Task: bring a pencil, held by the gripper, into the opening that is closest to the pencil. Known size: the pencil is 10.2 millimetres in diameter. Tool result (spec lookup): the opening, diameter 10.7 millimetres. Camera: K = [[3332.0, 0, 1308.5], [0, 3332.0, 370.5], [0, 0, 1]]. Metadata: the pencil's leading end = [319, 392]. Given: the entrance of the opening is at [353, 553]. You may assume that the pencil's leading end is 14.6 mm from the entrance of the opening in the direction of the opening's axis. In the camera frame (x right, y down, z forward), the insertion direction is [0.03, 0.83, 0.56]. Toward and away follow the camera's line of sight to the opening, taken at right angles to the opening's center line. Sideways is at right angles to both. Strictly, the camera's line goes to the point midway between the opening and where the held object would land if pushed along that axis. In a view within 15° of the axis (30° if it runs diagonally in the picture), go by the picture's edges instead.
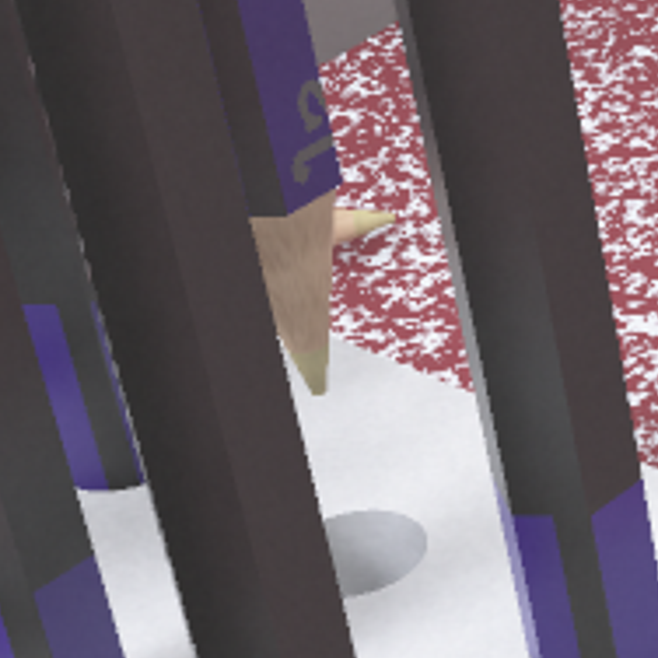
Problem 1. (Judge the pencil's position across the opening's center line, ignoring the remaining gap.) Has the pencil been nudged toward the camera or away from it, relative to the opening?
Toward it
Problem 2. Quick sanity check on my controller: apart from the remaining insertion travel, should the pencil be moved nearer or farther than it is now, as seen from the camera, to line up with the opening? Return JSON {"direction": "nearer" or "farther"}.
{"direction": "farther"}
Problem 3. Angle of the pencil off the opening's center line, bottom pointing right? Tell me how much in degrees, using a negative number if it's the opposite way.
0
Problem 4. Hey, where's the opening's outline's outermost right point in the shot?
[426, 536]
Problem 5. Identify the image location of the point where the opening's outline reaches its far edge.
[343, 513]
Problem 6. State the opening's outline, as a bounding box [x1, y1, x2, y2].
[278, 510, 427, 598]
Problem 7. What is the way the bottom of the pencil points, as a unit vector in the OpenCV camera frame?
[0.03, 0.83, 0.56]
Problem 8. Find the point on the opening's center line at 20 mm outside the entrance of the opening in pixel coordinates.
[298, 323]
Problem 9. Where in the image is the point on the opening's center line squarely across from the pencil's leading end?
[313, 387]
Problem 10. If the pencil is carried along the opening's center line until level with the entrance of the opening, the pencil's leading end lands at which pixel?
[358, 557]
